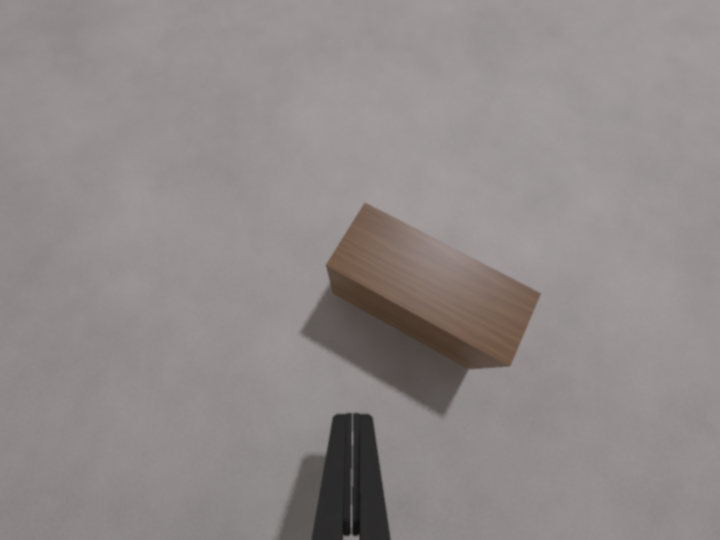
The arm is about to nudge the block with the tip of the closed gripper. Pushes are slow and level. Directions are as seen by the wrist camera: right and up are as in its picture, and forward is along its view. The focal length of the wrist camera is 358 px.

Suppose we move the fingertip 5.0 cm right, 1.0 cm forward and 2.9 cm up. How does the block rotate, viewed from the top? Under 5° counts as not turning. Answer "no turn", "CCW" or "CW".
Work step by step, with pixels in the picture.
The push goes from (352, 421) to (505, 318).
In the picture, it goes mostly right.
The center of mass is at (421, 293). Projected to the push's height, it's at (429, 283).
The push's line passes below the center of mass.
Pushing right, below the center of mass, turns it counterclockwise.
Answer: CCW
